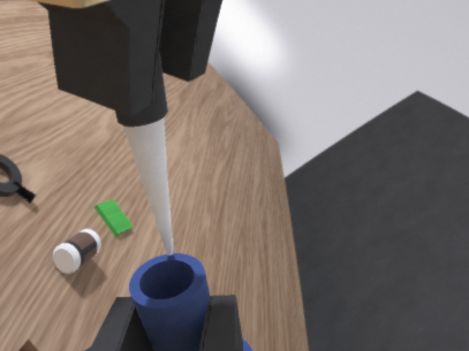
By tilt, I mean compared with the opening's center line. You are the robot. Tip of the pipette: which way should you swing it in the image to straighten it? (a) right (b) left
a

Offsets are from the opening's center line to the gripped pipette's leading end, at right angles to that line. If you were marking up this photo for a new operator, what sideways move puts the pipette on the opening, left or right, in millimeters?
Left, 3.4 mm

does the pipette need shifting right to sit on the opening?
no

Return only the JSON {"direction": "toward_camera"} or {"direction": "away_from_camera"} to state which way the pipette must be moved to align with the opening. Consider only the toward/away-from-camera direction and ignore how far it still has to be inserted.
{"direction": "toward_camera"}

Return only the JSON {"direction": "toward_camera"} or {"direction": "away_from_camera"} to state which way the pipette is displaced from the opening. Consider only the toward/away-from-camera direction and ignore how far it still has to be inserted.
{"direction": "away_from_camera"}

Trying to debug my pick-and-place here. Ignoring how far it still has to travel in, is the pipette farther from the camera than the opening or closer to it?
Farther

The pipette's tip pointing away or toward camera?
toward

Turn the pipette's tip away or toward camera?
away

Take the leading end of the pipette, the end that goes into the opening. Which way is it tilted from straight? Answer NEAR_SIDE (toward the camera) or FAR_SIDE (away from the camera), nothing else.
NEAR_SIDE
